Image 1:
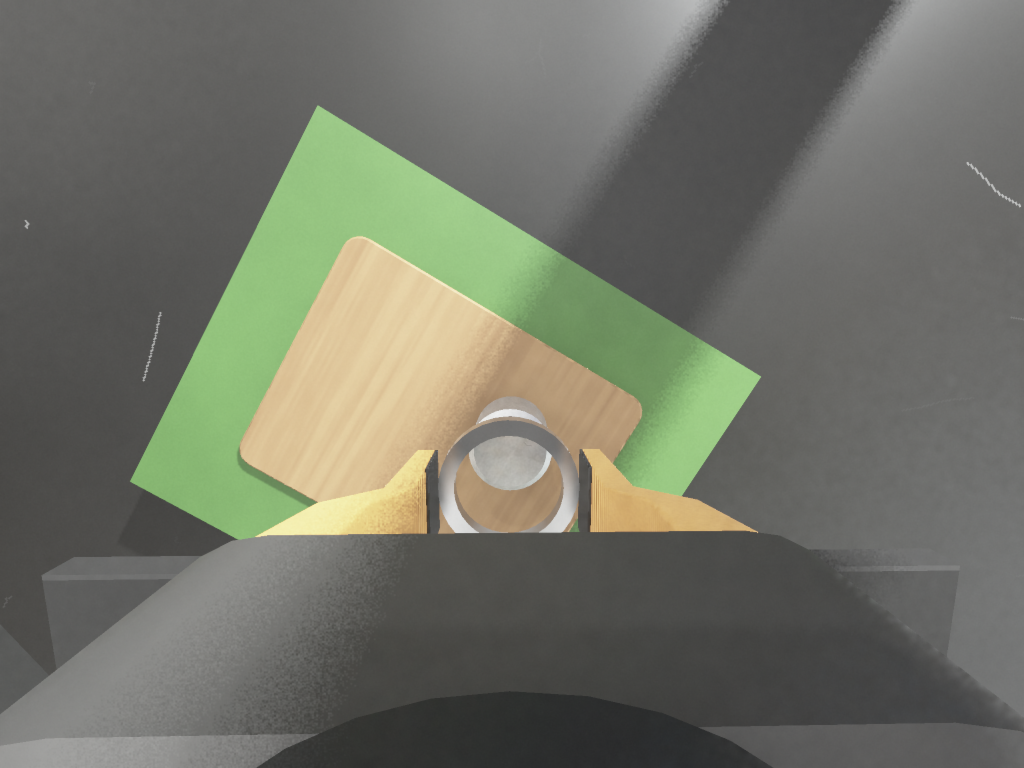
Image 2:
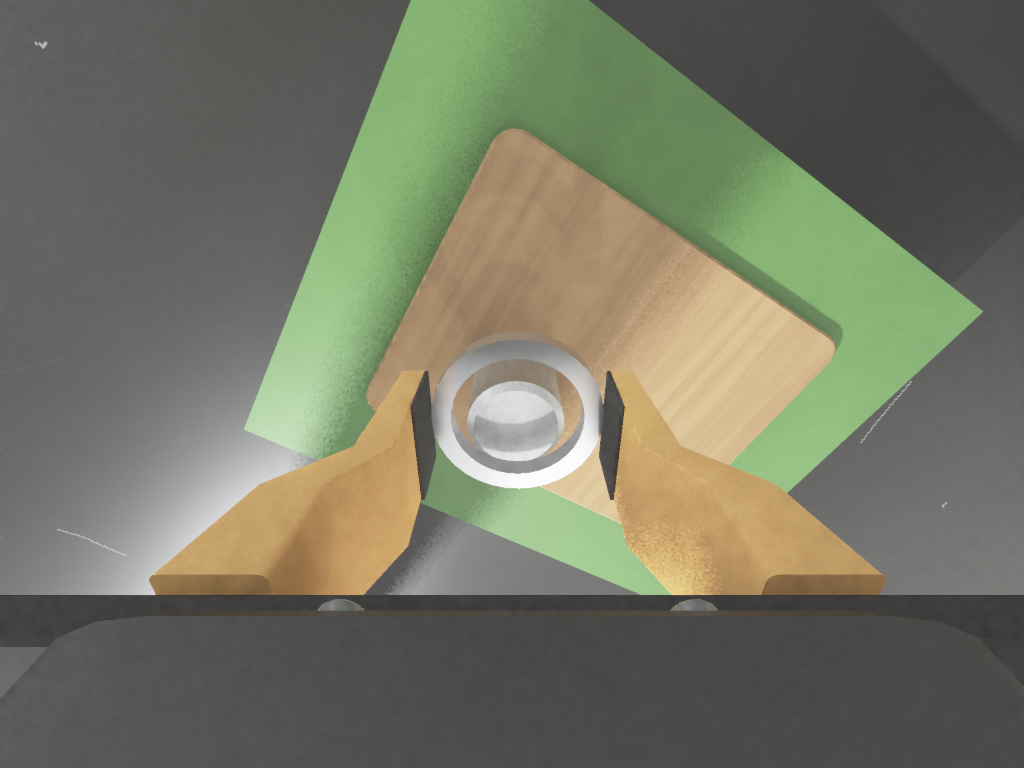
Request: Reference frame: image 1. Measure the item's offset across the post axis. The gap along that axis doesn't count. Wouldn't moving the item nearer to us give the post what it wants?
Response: Yes
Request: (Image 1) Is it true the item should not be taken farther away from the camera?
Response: Yes
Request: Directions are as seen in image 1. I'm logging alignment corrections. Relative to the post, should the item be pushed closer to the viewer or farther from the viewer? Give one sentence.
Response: It should be pushed closer to the viewer.
